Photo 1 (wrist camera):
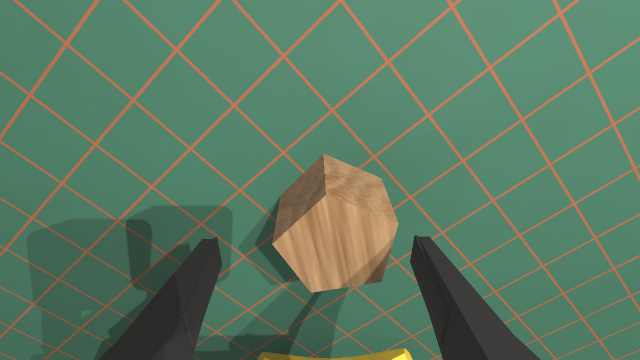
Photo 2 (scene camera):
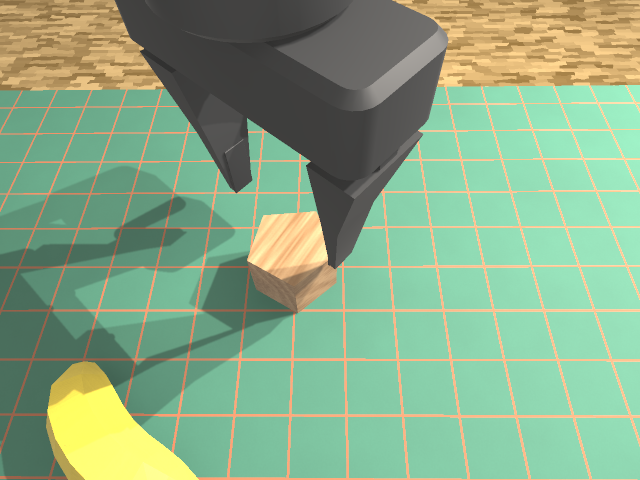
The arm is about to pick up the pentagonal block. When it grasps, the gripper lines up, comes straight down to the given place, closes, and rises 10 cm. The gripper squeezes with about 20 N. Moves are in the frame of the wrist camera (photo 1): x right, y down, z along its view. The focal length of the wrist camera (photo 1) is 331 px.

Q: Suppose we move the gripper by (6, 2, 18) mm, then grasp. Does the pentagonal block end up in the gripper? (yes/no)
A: yes

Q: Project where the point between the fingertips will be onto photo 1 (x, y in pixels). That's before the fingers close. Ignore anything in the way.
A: (331, 245)

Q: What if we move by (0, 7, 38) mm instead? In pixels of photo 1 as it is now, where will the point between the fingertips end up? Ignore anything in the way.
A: (317, 247)

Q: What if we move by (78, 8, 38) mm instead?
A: (481, 250)

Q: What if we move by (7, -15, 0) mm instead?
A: (334, 207)
